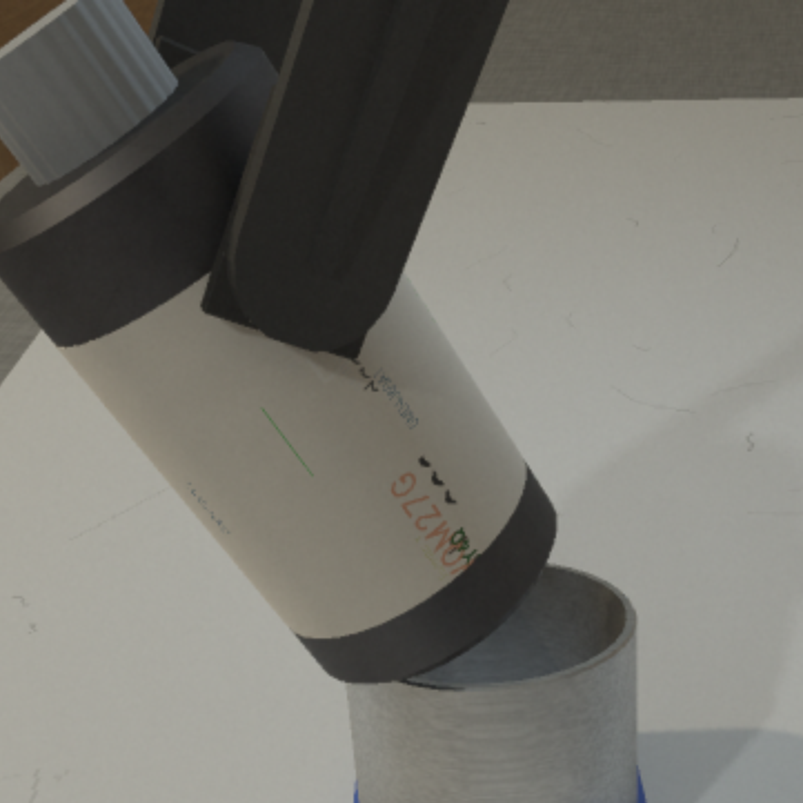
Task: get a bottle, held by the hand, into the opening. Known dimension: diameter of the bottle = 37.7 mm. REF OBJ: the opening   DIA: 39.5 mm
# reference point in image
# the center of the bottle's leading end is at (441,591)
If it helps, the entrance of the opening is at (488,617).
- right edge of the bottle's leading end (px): (550,534)

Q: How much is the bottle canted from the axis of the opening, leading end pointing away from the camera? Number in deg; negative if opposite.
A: 8
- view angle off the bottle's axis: 62°

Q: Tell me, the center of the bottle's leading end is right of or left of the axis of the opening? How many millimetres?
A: left, 6.3 mm

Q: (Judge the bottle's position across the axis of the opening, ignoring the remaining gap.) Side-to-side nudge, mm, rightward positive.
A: 6.3 mm
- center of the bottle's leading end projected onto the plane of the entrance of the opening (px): (445,648)

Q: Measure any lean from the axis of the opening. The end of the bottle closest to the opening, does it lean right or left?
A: It leans right.
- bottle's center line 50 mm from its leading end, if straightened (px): (413,204)

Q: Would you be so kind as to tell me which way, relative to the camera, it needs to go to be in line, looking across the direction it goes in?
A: Away from the camera
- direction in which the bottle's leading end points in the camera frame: [0.50, 0.68, 0.53]
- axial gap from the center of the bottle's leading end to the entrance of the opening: 8.6 mm
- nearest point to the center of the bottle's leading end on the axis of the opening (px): (485,562)
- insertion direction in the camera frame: [0.05, 0.88, 0.46]
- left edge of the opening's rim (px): (350,626)
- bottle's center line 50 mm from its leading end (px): (215,282)
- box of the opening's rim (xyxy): [350, 562, 626, 683]
